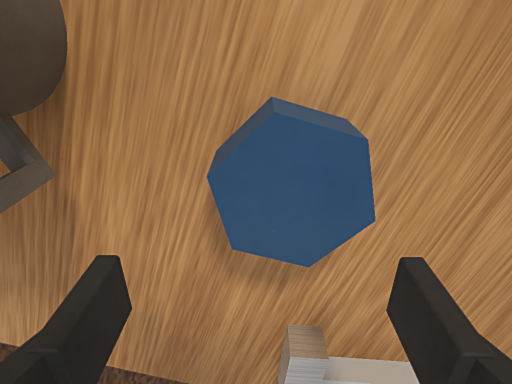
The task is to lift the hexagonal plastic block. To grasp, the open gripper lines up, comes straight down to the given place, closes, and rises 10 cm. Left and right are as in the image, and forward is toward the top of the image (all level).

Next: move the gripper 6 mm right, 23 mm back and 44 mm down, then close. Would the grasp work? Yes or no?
No
